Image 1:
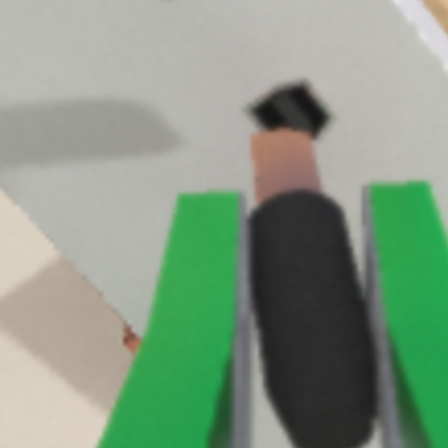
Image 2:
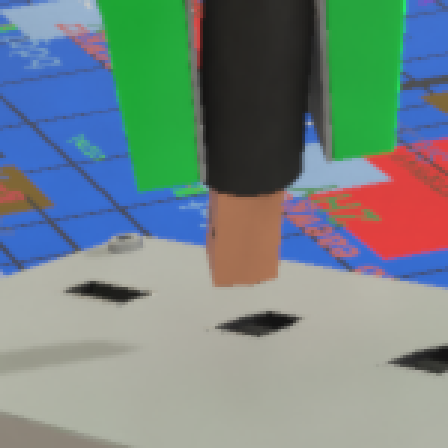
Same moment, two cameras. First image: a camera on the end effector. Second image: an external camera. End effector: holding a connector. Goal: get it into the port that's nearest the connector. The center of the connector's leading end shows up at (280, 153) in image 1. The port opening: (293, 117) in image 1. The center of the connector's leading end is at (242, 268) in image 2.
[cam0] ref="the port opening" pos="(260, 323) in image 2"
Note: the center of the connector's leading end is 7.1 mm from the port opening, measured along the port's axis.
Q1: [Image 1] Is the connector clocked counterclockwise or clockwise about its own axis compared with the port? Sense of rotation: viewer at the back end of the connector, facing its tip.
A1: Clockwise
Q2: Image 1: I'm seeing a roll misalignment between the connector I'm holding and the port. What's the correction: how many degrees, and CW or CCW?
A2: 34.3° CCW
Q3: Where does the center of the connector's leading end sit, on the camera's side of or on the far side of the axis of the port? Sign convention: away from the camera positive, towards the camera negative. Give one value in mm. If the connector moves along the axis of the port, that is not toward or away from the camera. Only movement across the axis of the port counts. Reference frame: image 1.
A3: 1.5
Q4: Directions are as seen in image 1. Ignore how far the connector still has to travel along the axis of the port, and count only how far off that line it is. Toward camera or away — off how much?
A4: 1.5 mm away from the camera.
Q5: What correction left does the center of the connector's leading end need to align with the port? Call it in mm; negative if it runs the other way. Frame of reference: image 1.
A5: -1.6
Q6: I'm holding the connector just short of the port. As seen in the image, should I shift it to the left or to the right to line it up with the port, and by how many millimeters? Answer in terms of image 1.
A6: To the right, 1.6 mm
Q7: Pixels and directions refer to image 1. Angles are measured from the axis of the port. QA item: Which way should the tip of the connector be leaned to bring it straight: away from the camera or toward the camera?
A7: The tip should be leaned 16.4° away from the camera.
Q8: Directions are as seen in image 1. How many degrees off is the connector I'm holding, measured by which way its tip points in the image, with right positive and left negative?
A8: -6.6°
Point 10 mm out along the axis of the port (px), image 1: (294, 152)
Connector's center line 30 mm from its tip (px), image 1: (318, 352)
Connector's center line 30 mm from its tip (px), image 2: (257, 18)
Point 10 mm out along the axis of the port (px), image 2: (253, 237)
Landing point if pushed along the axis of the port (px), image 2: (247, 329)
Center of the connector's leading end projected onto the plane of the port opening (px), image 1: (280, 128)
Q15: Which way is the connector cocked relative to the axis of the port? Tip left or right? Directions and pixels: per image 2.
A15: Left
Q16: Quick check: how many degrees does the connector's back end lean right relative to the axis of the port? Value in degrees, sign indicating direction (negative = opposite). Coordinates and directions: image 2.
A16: 7.6
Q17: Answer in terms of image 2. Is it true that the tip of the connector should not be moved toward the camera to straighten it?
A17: No
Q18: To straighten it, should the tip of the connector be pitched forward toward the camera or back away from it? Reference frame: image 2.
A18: The tip should be pitched forward toward the camera.
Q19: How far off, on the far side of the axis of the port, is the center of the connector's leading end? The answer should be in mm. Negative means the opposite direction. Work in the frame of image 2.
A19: -1.6
